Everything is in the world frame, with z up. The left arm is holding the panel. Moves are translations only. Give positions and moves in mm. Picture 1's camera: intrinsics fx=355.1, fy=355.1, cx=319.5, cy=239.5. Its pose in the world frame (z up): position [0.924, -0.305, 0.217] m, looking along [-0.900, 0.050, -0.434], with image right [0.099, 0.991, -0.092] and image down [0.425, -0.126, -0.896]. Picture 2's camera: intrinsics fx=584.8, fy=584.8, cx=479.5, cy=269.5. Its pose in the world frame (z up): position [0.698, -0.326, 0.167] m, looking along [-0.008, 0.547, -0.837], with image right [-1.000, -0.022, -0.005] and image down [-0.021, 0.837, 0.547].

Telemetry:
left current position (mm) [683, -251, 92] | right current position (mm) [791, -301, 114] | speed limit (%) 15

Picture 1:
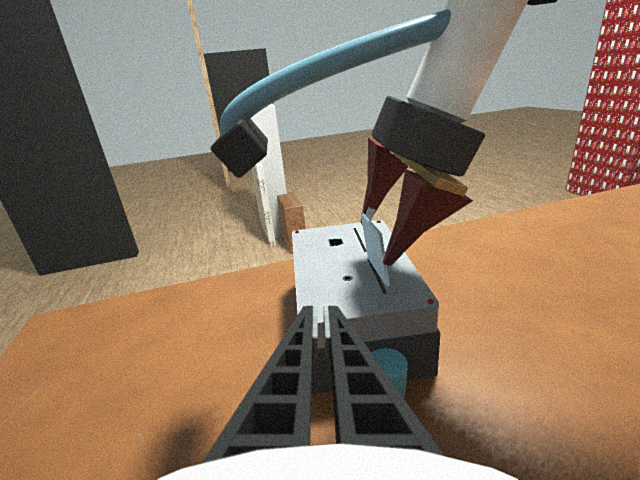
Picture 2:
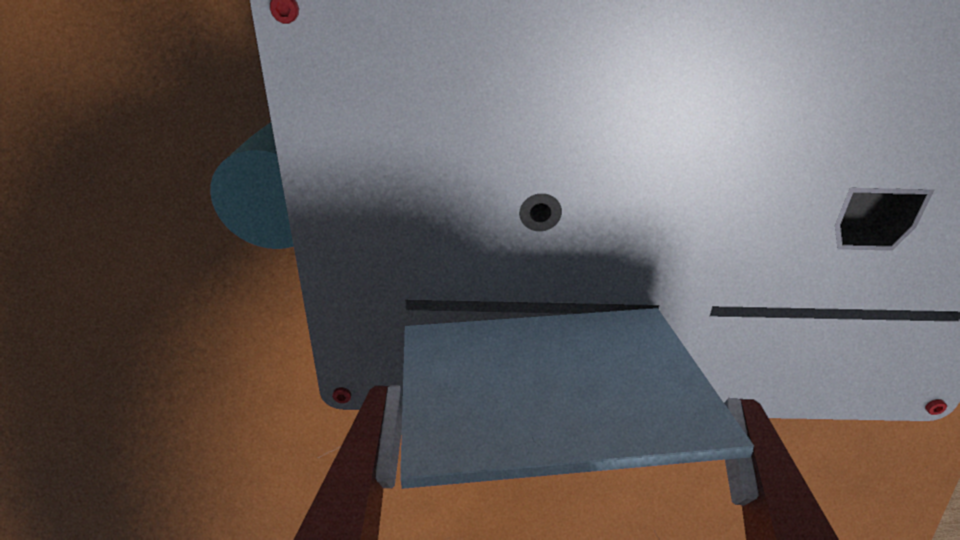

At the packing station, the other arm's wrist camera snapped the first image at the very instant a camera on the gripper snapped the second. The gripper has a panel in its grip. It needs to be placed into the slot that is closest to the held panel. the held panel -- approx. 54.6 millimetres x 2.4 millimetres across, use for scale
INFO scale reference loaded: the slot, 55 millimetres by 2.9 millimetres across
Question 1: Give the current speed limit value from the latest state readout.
15%
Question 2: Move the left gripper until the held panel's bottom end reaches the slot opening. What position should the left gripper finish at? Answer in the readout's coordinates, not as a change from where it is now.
[683, -252, 89]
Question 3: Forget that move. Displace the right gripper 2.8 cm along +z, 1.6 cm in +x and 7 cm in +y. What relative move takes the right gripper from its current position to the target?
[16, 70, 28]
